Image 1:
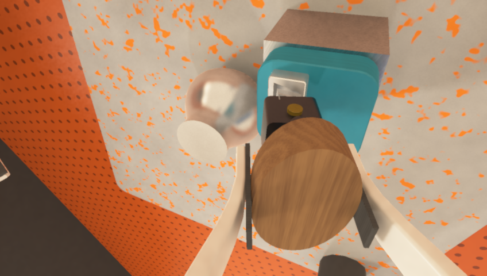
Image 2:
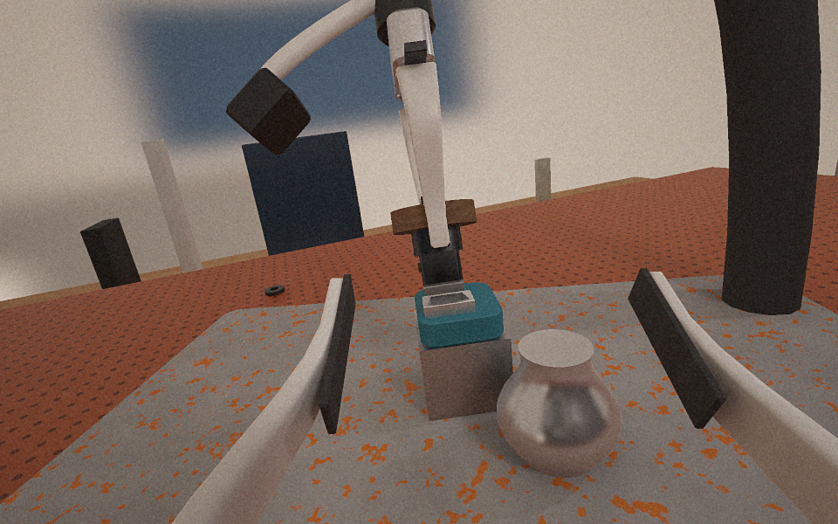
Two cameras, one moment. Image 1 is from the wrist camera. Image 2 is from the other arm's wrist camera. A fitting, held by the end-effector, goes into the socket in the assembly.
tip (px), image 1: x=285, y=110
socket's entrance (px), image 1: x=284, y=108
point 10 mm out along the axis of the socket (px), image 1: x=279, y=119
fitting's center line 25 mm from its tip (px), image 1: x=291, y=143
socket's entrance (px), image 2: x=447, y=298
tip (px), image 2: x=444, y=292
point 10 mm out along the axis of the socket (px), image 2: x=446, y=284
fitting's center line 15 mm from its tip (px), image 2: x=441, y=270
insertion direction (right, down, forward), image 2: [0.12, 0.94, 0.32]
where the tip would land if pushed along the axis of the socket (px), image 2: x=445, y=297
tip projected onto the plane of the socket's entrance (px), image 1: x=287, y=106
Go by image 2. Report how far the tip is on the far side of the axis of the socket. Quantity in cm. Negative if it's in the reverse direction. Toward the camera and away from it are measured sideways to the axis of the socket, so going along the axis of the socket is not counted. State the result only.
0.13
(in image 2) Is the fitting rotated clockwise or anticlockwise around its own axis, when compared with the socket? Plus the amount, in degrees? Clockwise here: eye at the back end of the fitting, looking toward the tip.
clockwise, 3.4°
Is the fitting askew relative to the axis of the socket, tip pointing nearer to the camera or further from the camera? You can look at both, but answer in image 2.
nearer
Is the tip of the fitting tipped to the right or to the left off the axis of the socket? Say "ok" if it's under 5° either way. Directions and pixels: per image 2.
ok
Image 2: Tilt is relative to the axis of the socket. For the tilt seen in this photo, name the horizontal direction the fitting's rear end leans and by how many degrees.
Left, 2.1°
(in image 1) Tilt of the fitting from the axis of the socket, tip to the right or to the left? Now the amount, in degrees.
left, 19.3°
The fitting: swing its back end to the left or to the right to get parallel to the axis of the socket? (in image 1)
left
